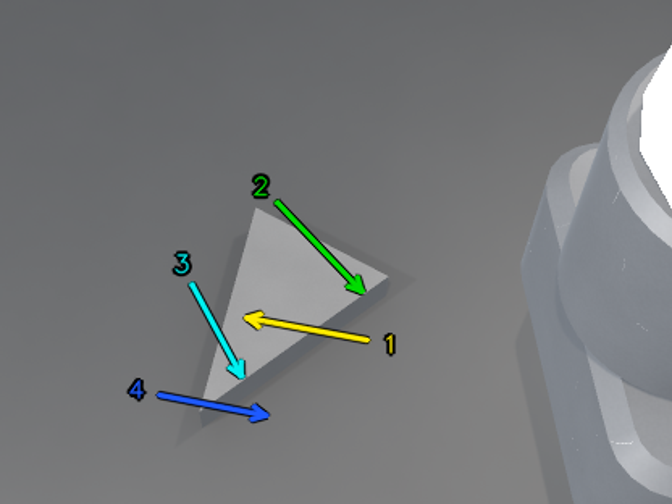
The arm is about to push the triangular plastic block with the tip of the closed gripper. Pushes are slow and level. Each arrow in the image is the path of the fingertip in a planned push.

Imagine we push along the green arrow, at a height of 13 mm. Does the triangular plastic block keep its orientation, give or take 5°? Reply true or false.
false
